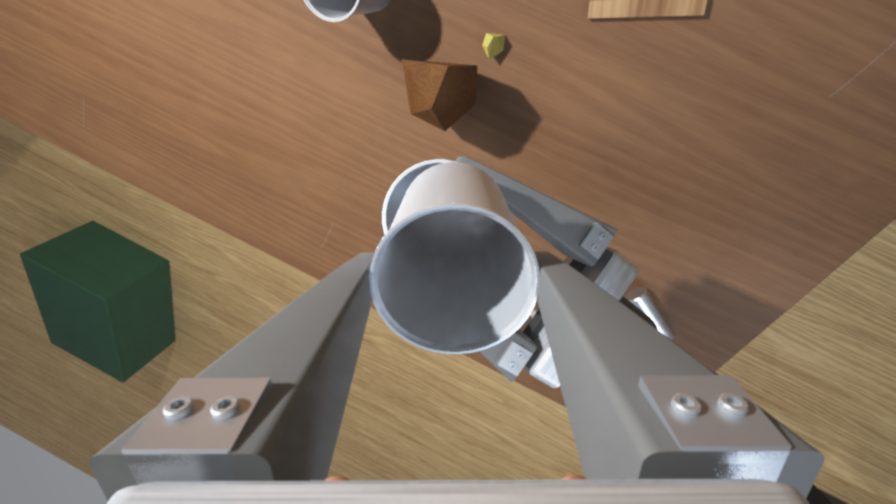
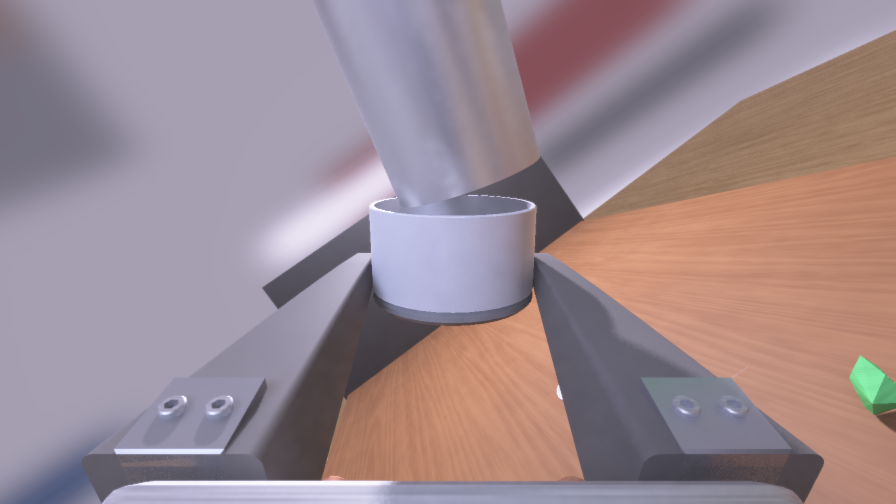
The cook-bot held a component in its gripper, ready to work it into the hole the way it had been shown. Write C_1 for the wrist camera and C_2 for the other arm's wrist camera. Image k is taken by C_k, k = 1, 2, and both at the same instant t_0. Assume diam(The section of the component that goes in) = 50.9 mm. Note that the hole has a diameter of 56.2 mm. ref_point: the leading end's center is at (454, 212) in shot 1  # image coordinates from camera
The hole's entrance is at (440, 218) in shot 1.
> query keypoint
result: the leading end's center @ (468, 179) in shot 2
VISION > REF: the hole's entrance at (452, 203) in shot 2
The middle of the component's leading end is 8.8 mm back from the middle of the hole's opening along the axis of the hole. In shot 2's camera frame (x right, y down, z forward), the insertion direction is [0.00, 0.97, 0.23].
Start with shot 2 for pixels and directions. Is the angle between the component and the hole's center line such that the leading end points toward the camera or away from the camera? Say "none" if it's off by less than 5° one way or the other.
none
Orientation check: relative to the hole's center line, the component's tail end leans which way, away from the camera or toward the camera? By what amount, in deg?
Toward, 4°
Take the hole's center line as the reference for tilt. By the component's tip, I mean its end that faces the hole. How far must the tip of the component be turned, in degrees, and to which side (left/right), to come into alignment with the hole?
19 degrees, left
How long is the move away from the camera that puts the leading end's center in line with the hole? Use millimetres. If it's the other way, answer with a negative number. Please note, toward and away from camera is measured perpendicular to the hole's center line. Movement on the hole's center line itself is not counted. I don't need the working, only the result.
3
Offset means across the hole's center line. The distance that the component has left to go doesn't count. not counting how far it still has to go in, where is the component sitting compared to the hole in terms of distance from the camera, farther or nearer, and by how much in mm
nearer, 3 mm
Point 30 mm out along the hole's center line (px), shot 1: (448, 221)
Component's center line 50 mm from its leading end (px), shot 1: (454, 256)
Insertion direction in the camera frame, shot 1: [-0.15, -0.12, 0.98]
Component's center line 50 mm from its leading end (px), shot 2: (417, 30)
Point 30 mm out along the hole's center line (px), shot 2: (452, 116)
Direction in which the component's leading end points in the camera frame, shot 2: [0.33, 0.90, 0.28]
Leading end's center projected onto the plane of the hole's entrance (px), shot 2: (468, 204)
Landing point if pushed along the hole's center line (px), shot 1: (451, 212)
